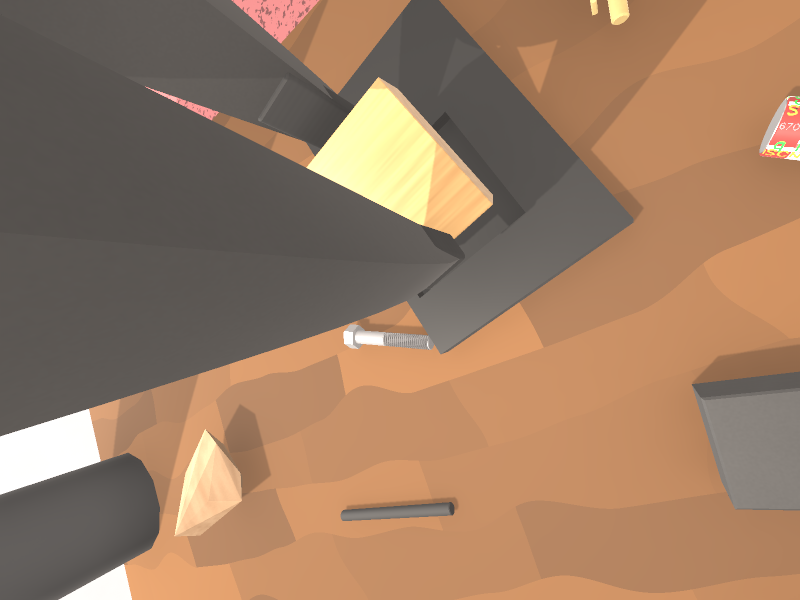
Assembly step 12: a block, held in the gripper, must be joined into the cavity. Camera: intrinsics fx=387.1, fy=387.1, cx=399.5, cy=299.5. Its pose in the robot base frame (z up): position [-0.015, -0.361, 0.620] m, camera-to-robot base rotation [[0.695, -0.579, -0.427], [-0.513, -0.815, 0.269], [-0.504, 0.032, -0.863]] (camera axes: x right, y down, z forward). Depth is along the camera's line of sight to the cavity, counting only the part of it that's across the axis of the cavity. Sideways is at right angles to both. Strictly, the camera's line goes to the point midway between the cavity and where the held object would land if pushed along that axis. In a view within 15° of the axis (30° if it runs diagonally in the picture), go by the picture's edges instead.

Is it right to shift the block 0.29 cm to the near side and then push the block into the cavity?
No. Tilt the block's back end 10 degrees toward the top of the picture and 23 degrees to the far side, pivoting on its leading end. Then make that move, and guide it straight in.
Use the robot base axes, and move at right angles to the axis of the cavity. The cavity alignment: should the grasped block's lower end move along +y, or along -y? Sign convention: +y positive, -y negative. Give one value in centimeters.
-0.26
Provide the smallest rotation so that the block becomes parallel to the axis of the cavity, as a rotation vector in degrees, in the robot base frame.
[-25, -2, 0]
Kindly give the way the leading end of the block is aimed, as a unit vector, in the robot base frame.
[-0.03, 0.43, -0.90]
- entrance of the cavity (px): [432, 207]
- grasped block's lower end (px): [398, 192]
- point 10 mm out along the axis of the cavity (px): [420, 202]
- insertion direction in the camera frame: [0.50, -0.03, 0.86]
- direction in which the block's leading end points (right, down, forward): [0.22, -0.36, 0.91]
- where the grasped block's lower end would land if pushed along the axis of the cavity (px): [426, 204]
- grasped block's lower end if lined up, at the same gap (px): [404, 196]
